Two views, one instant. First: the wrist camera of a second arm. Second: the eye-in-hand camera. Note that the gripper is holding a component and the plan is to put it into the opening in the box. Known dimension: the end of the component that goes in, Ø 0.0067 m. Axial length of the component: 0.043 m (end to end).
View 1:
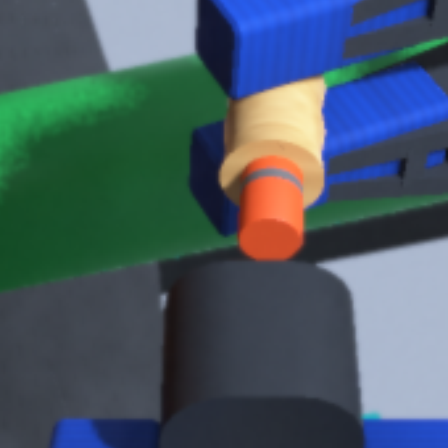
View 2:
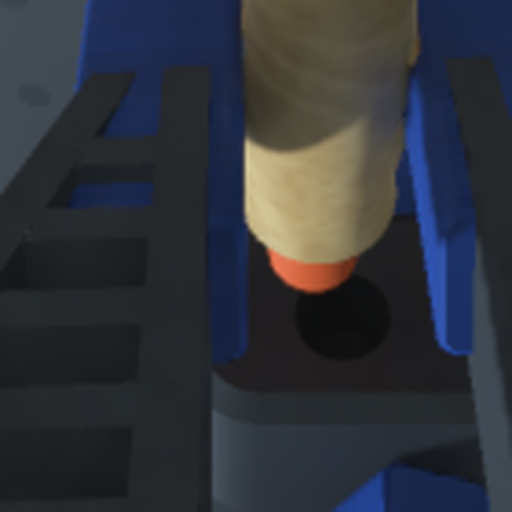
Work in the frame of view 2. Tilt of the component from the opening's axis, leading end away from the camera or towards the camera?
away
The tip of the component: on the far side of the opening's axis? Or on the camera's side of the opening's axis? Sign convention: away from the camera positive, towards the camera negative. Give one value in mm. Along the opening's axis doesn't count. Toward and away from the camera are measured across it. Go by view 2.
-1
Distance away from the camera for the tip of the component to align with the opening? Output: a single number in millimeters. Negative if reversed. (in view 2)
+1
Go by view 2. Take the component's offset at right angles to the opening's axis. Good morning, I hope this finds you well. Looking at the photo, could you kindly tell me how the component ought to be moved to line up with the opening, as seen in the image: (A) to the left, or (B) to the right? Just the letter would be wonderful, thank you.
B
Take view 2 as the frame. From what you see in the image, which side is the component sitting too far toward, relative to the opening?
The left
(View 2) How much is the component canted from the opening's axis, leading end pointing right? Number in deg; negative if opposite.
-1
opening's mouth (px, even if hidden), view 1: (266,336)
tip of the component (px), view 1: (269,240)
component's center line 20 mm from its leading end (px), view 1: (274,113)
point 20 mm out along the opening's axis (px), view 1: (262,194)
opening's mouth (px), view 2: (342,316)
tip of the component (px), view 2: (313,250)
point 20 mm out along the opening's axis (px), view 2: (350,178)
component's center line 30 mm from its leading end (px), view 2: (328,33)
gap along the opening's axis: 11 mm
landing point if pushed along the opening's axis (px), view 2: (310,321)
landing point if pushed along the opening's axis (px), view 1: (272,320)
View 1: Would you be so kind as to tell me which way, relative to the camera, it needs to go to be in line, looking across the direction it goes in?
Away from the camera
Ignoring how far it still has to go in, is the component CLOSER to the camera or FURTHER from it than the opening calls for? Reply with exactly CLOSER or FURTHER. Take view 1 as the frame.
CLOSER
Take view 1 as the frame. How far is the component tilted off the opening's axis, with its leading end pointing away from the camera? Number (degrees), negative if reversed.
-1
